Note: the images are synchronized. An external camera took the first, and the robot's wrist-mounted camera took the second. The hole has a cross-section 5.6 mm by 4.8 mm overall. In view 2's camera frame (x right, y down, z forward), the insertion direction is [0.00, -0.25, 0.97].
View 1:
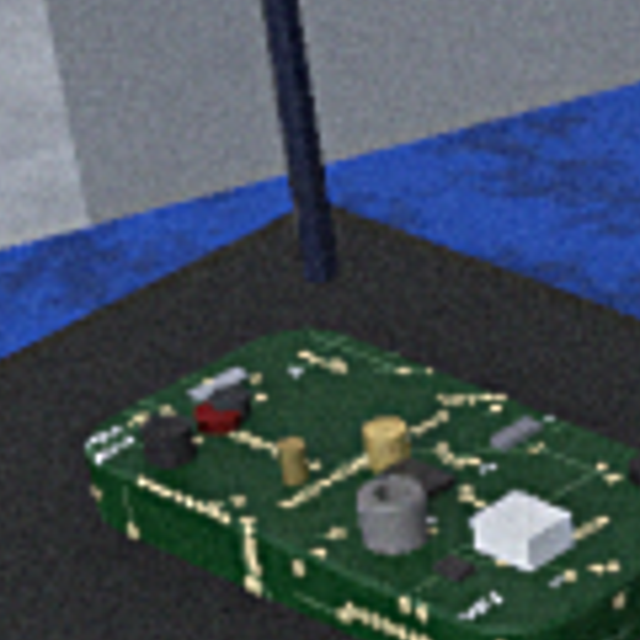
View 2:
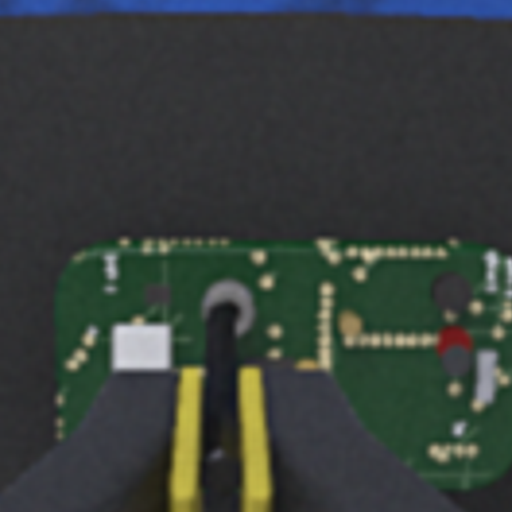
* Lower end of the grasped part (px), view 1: (322, 276)
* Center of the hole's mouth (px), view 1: (390, 491)
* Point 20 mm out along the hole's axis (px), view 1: (371, 361)
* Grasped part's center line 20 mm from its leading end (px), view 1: (299, 131)
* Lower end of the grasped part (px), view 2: (221, 315)
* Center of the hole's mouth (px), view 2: (228, 313)
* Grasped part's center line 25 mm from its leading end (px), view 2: (221, 354)
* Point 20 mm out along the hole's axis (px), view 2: (229, 337)
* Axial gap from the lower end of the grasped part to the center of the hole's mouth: 36.0 mm
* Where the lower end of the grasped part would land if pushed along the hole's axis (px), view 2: (221, 274)
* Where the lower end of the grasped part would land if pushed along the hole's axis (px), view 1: (359, 516)

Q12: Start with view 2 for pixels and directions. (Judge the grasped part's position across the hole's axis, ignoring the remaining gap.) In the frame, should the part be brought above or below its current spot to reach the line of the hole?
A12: Below

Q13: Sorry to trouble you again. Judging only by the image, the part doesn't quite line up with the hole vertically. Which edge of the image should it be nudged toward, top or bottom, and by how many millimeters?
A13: Bottom, 7.4 mm

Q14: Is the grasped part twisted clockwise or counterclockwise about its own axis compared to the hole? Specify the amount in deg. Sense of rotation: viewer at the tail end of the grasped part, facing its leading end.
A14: Can't tell exactly from this view: probably between 14 degrees clockwise and 20 degrees counterclockwise. A closer look or another angle would help.

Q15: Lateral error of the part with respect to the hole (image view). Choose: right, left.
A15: Left
